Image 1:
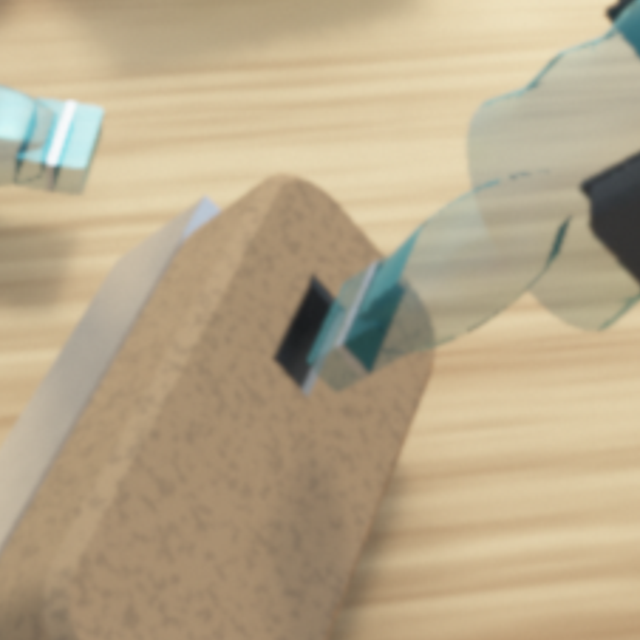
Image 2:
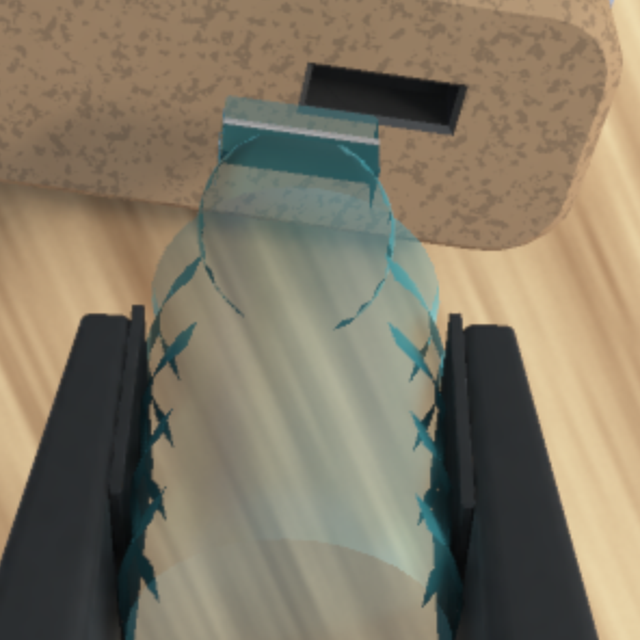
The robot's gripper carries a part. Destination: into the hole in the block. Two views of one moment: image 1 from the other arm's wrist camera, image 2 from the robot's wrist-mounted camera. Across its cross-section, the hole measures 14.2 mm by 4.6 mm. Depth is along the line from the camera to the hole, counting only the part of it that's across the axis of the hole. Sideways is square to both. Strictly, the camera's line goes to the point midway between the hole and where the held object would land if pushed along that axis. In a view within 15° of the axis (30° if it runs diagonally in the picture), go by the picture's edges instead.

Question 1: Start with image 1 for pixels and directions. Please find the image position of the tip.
x=338, y=337

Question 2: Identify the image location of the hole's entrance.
x=310, y=333

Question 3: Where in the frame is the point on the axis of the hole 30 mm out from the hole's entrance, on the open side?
x=541, y=195

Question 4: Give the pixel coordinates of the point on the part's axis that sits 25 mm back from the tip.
x=545, y=216

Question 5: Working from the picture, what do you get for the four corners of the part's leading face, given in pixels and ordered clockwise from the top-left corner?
x=343, y=284, x=368, y=312, x=334, y=392, x=307, y=363

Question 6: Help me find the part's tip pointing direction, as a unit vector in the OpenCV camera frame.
[-0.61, 0.31, 0.73]

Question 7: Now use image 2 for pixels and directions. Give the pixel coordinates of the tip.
x=297, y=124

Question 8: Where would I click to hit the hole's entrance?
x=381, y=99

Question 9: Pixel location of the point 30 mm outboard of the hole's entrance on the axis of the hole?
x=390, y=297

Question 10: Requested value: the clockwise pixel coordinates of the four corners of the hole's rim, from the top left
x=312, y=68, x=460, y=90, x=448, y=129, x=304, y=108

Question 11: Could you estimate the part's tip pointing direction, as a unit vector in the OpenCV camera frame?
[0.09, -0.67, 0.74]

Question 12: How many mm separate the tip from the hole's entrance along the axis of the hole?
8.4 mm

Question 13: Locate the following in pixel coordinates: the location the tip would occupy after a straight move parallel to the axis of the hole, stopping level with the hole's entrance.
x=298, y=75

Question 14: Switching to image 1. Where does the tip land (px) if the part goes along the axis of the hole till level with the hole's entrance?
x=279, y=372

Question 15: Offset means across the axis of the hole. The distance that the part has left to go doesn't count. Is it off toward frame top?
No

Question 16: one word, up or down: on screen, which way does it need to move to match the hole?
up

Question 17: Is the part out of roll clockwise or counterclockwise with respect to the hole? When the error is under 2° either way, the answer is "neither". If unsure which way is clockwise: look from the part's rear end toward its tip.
neither

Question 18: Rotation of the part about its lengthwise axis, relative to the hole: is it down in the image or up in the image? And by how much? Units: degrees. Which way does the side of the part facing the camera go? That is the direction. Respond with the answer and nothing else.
0°

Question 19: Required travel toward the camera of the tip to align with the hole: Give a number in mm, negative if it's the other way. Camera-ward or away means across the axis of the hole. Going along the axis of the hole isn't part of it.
-8.2

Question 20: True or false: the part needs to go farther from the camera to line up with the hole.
True

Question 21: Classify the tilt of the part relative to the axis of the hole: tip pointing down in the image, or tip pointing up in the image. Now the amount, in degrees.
0°

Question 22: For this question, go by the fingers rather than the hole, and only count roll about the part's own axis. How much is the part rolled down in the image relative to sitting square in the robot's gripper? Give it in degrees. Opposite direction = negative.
-9

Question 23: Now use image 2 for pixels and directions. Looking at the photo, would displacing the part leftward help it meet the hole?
No

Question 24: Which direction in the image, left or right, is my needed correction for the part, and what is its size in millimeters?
Right, 7.8 mm
